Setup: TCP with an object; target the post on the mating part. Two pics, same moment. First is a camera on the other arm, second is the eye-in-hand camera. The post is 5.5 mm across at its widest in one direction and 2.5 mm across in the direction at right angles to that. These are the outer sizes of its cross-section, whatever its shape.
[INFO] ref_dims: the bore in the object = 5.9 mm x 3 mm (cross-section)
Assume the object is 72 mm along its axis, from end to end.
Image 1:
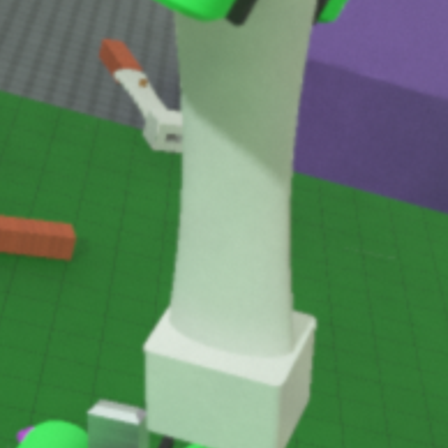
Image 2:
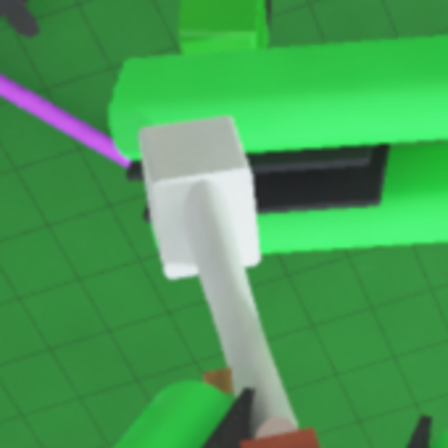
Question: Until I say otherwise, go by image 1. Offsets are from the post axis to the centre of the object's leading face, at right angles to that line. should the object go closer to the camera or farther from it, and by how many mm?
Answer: farther from the camera, 4.0 mm

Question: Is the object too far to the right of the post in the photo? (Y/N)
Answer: Y

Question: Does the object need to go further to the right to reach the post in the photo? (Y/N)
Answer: N

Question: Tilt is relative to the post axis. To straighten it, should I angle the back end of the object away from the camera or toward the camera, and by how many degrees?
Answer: Away from the camera, 15 degrees
